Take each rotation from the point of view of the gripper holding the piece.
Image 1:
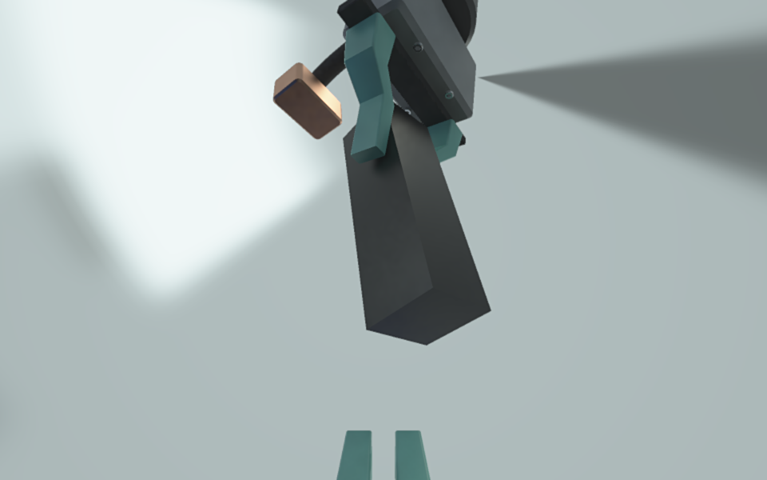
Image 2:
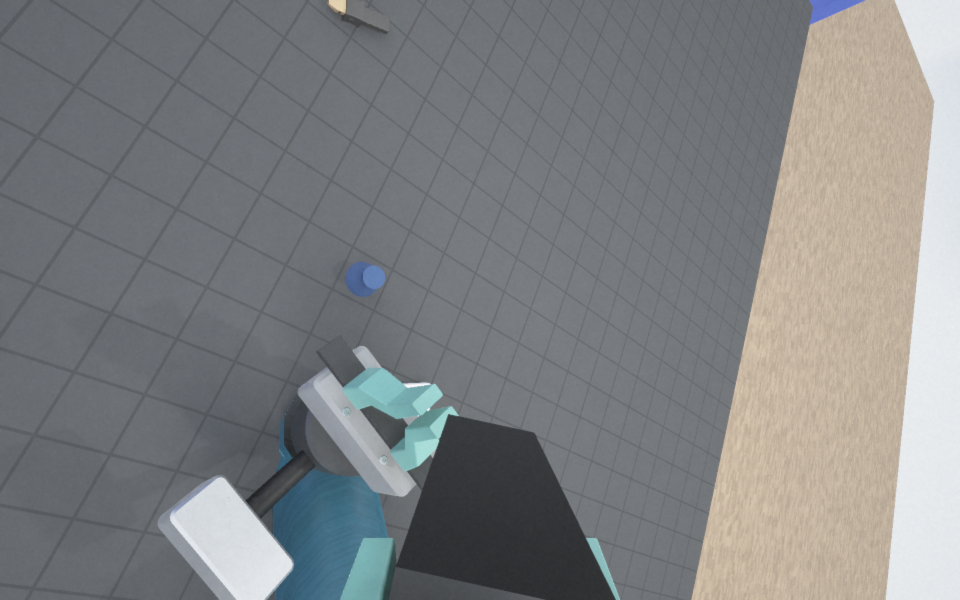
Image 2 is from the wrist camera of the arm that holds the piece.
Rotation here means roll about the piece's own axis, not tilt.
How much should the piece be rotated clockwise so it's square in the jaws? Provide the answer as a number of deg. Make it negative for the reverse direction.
-12.1
